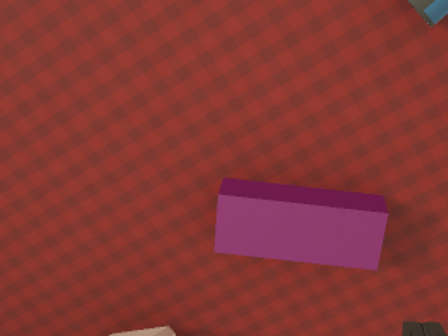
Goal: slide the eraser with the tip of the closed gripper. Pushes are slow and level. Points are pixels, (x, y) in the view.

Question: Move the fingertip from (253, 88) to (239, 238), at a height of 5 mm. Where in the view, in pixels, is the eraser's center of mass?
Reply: (299, 223)

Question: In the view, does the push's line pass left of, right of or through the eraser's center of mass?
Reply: Left of it

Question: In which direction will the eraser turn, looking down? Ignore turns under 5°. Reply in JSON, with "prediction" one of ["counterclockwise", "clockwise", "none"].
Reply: {"prediction": "counterclockwise"}
